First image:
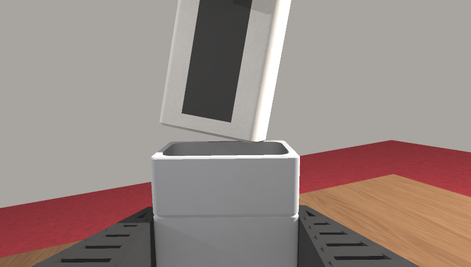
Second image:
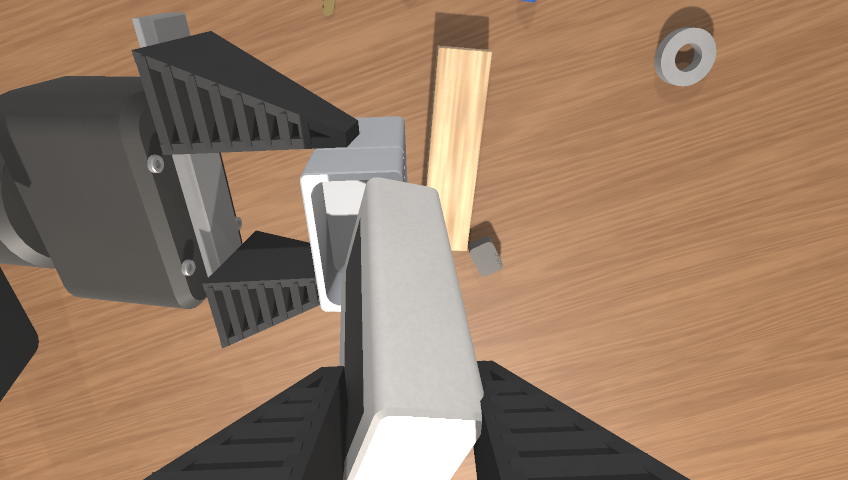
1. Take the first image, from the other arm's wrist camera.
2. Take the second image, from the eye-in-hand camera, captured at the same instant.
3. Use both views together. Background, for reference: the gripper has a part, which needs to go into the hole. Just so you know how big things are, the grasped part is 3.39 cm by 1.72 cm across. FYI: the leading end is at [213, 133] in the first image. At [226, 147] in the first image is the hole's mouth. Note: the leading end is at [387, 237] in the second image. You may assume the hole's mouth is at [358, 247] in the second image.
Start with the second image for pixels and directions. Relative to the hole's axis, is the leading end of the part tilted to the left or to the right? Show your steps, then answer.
Leading end at [387, 237]
50 mm back along its center line: [402, 424]
If it were straight, that would be at [374, 391]
The difference has a component of 34.4 px to the right
At about 6.06 px/mm, that's 34.4 / 6.06 = 5.7 mm
Its tail end leans asin(5.7 / 50) = 7° that way, so its leading end points to the left
So: Left

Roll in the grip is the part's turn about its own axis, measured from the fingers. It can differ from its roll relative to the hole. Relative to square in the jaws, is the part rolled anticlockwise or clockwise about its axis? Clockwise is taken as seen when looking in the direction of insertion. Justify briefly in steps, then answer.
Across its leading end, its midline runs from [356, 232] to [417, 241]
Square in the fingers, that would run from [355, 239] to [418, 234]
So it's rolled about 18° clockwise
So: Clockwise

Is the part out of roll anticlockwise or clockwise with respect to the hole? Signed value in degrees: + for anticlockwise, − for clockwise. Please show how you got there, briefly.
Across its leading end, its midline runs from [356, 232] to [417, 241]
Matched to the hole, that would run from [355, 239] to [418, 234]
So it's rolled about 18° clockwise
So: -18

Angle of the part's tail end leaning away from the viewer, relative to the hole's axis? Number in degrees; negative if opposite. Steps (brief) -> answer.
If it were straight, the part would be seen about 30° from end-on
It's seen about 40° from end-on
Its tail end leans 40 - 30 = 10° away from the viewer, so its leading end points toward the viewer
So: 10

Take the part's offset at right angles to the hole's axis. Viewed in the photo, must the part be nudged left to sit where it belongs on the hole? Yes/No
Yes

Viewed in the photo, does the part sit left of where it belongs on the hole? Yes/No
No

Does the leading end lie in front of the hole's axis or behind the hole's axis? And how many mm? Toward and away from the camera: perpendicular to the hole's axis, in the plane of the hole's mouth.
6.1 mm in front

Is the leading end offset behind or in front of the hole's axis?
In front

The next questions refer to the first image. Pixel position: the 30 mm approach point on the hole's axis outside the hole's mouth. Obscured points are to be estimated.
[224, 48]

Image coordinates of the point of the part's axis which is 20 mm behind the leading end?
[223, 74]

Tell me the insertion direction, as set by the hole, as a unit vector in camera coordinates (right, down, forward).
[0.01, 0.99, 0.15]

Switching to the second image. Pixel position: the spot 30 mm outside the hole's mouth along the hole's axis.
[345, 321]

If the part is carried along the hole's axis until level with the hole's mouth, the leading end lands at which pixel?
[387, 230]

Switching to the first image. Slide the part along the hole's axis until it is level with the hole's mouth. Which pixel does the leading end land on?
[213, 143]

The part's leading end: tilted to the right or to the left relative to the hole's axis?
Left

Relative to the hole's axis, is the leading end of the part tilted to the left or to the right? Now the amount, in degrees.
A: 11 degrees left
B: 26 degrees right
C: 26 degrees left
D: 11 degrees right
A

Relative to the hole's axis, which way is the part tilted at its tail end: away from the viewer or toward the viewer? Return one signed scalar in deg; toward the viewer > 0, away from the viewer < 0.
-4

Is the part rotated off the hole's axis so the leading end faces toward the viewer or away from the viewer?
Toward
